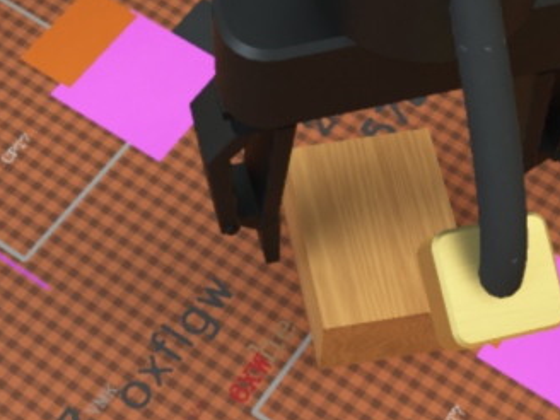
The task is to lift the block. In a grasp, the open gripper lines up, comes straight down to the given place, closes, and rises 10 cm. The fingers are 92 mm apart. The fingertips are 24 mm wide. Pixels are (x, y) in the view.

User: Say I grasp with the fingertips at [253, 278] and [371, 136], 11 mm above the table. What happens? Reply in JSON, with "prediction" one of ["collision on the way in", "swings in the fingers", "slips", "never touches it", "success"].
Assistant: {"prediction": "slips"}
